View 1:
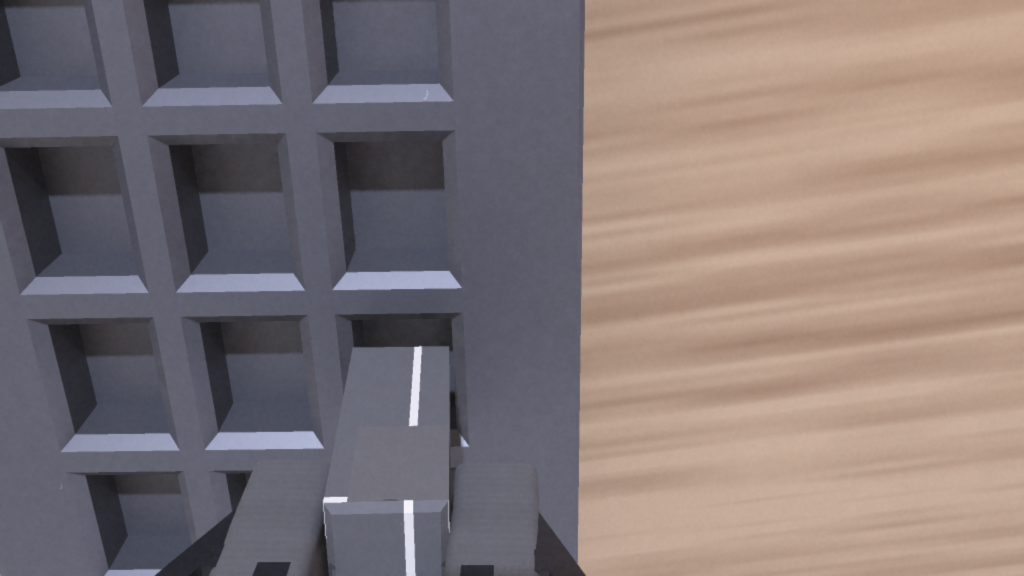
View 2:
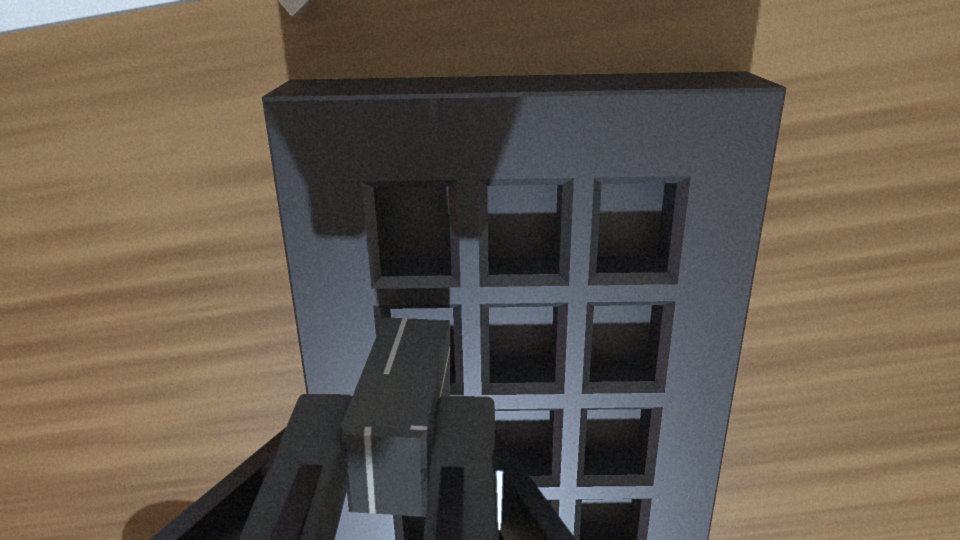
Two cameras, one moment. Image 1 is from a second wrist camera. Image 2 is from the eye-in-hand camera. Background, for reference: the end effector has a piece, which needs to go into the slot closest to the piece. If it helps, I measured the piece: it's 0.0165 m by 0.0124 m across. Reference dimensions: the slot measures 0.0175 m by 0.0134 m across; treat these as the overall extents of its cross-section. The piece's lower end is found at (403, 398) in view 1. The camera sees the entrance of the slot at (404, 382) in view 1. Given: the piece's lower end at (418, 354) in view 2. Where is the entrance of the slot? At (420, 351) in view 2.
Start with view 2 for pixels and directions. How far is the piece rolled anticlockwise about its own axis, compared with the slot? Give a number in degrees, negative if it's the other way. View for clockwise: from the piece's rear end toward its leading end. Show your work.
Across its leading end, its midline runs from (390, 352) to (445, 355)
Matched to the slot, that would run from (391, 353) to (445, 354)
So it's rolled about 2° clockwise
Answer: -2
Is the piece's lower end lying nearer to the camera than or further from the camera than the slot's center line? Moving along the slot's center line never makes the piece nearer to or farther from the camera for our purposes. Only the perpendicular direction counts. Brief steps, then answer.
View 2: leading end at (418, 354), slot at (420, 351)
View 1: leading end at (403, 398), slot at (404, 382)
Let g be the gap along the axis, d the offset away from view 2's camera, and s the offset to the right in view 2
s ≈ -0.3 mm
In view 2 it looks 0.5 mm out along the axis: 0.53 g + 0.85 d = 0.5
In view 1 it looks 2.1 mm out along the axis: 0.52 g - 0.85 d + 0.05 s = 2.1
Solving: g = 2.5 mm, d = -1.0 mm
Answer: Nearer
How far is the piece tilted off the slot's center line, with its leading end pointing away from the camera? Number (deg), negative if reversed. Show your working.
If it were straight, the piece would be seen about 32° from end-on
It's seen about 33° from end-on
Its rear end leans 33 - 32 = 1° further from the camera, so its leading end points nearer to the camera
Answer: -1
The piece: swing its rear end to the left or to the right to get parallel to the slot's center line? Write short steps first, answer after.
Leading end at (418, 354)
30 mm back along its center line: (389, 458)
If it were straight, that would be at (402, 458)
The difference has a component of 12.1 px to the left
At about 6.58 px/mm, that's 12.1 / 6.58 = 1.8 mm
Its rear end leans asin(1.8 / 30) = 3° that way, so its leading end points to the right
Answer: Right
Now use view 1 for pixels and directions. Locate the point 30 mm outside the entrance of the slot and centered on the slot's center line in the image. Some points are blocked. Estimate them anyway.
(374, 525)
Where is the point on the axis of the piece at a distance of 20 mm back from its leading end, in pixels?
(395, 489)
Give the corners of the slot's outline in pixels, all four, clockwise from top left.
(349, 325), (450, 324), (456, 436), (360, 437)
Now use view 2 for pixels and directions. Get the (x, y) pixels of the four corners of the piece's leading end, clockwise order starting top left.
(389, 319), (445, 321), (446, 387), (392, 384)
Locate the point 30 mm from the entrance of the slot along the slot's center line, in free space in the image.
(404, 452)
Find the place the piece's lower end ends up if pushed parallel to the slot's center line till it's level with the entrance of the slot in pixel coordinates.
(419, 347)
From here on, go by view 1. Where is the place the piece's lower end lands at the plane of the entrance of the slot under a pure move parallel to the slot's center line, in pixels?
(405, 389)
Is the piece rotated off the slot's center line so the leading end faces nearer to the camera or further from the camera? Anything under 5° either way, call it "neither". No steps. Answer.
neither
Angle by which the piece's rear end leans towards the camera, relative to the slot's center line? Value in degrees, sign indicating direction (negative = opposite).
1
